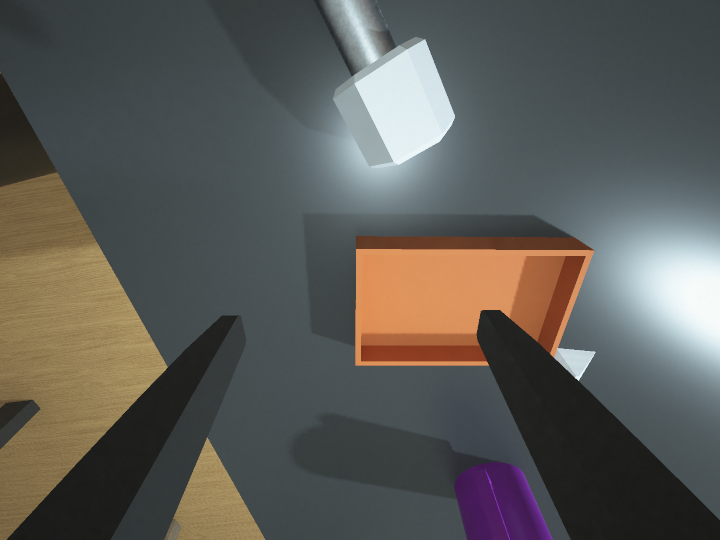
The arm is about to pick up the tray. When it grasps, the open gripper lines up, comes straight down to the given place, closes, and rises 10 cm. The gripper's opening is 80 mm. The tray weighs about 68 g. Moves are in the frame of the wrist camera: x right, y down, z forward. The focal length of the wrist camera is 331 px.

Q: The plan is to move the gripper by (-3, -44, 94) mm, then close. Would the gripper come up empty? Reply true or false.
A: true

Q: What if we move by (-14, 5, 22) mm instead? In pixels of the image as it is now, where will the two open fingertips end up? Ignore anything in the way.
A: (228, 330) and (424, 326)

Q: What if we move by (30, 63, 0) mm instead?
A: (330, 511) and (565, 506)

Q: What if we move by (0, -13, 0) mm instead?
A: (243, 289) and (478, 284)

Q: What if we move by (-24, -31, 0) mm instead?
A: (172, 235) and (407, 230)

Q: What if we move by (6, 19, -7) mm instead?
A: (253, 391) and (503, 386)

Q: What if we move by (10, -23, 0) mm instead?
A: (272, 258) and (508, 253)

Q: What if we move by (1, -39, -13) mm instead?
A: (232, 207) and (497, 201)

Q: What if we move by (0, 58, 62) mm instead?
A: (284, 417) and (436, 414)
